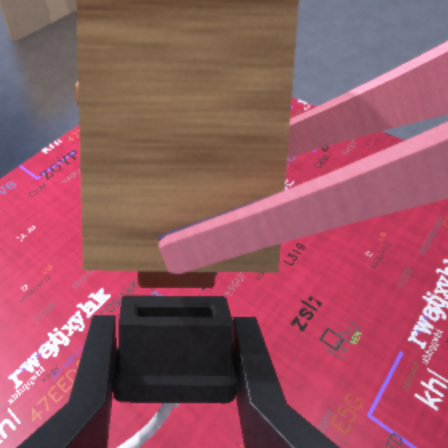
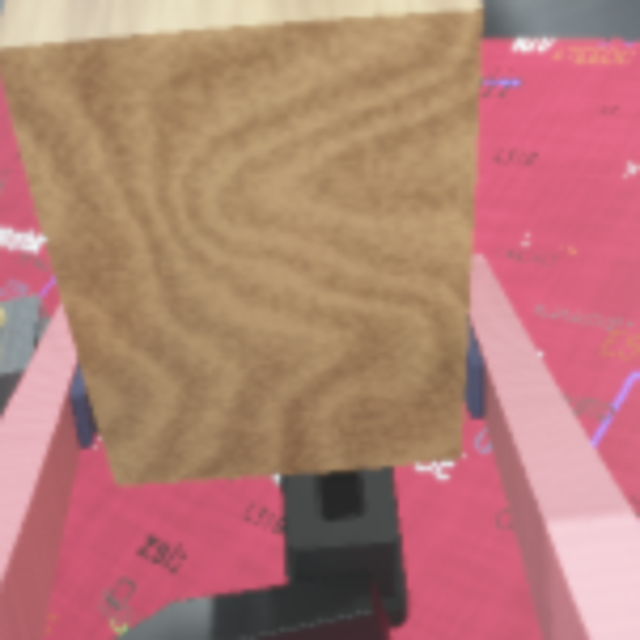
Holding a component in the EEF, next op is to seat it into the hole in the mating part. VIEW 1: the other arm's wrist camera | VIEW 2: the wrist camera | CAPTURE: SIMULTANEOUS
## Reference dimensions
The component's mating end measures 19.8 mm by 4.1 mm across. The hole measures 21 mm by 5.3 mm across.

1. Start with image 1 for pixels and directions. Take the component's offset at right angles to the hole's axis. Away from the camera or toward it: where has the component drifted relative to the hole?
Toward it

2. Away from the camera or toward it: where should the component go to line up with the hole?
Away from it

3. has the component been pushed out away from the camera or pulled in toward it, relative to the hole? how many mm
pulled in toward the camera, 5.9 mm
